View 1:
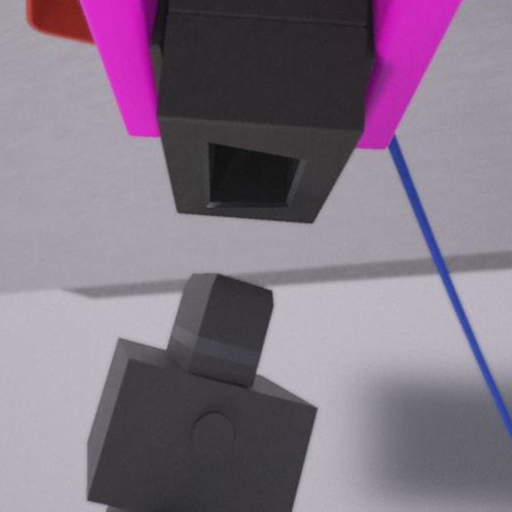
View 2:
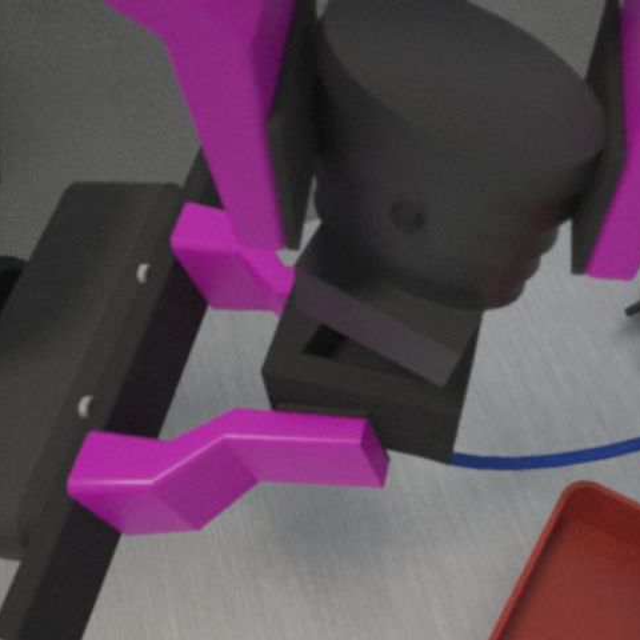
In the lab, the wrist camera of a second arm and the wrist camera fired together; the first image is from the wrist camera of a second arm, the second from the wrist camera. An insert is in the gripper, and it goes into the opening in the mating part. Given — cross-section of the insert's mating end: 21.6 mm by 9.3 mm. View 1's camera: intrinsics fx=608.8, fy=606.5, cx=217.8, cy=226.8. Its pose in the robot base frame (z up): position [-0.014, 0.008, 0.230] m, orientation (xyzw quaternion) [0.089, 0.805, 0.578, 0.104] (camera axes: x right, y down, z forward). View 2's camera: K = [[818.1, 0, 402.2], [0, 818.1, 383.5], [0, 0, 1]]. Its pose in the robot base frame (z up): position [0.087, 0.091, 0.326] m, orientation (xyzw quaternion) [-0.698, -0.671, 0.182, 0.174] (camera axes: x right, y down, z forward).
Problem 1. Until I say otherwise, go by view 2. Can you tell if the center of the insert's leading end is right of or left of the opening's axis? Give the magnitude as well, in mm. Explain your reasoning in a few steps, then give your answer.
Leading end at (399, 311), opening at (375, 337)
Gap along the axis ≈ 13.5 mm
Pushed straight in, it lands at (398, 350)
Its miss has a component of 23.1 px right
Scale that way ≈ 5.37 px/mm
Offset = 23.1 / 5.37 = 4.3 mm
So: right, 4.3 mm
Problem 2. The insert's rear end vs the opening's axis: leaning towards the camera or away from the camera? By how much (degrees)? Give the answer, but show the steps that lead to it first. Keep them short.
If it were straight, the insert would be seen about 33° from end-on
It's seen about 21° from end-on
Its rear end leans 33 - 21 = 12° towards the camera, so its leading end points away from the camera
So: towards, 12°
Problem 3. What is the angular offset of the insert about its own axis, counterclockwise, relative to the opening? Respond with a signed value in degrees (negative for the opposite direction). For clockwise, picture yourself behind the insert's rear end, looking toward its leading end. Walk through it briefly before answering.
Across its leading end, its midline runs from (350, 285) to (447, 337)
Matched to the opening, that would run from (345, 296) to (452, 326)
So it's rolled about 14° clockwise
So: -14
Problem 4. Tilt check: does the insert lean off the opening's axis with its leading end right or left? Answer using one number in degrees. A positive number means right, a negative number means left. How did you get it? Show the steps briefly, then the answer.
Leading end at (399, 311)
50 mm back along its center line: (441, 158)
If it were straight, that would be at (405, 78)
The difference has a component of 34.7 px right
At about 8.74 px/mm, that's 34.7 / 8.74 = 4.0 mm
Its rear end leans asin(4.0 / 50) = 5° that way, so its leading end points left
So: -5
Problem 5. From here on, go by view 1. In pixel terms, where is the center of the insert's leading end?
(230, 281)
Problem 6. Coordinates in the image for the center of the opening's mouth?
(250, 182)
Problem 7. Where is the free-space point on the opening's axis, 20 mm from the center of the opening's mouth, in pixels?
(240, 323)
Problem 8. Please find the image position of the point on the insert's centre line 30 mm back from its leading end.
(172, 491)
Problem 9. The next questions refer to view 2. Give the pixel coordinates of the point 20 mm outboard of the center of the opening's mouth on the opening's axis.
(373, 275)
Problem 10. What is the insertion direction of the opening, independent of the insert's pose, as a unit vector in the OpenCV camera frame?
[-0.02, 0.46, 0.89]
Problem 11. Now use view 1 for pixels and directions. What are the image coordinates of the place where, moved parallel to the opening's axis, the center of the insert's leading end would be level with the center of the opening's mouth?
(237, 192)
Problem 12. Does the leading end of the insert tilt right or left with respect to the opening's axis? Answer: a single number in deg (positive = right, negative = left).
+11
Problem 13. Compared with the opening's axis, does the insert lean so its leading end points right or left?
right
